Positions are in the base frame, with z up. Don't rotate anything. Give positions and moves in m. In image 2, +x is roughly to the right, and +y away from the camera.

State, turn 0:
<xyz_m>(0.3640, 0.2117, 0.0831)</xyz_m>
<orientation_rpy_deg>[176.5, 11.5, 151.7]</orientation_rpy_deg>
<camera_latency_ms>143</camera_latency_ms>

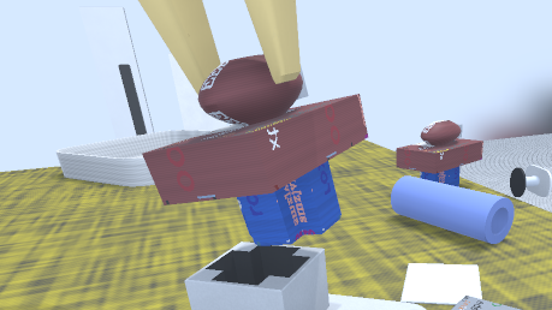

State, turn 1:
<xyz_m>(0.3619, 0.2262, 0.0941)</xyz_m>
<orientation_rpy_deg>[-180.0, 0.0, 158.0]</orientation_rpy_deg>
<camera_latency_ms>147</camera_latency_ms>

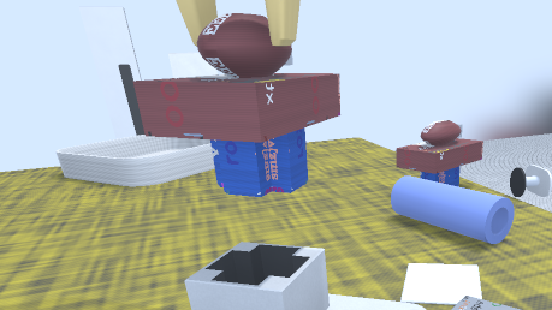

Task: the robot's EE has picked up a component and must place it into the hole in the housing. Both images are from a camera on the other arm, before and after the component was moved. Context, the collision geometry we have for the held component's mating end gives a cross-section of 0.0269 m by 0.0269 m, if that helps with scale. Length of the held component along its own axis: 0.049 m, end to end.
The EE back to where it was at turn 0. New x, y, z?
(0.3640, 0.2117, 0.0831)
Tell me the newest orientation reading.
[-180.0, 0.0, 158.0]
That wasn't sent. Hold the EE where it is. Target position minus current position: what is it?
(0.0000, 0.0000, 0.0000)
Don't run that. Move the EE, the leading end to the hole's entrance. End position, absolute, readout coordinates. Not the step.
(0.3584, 0.2143, 0.0712)
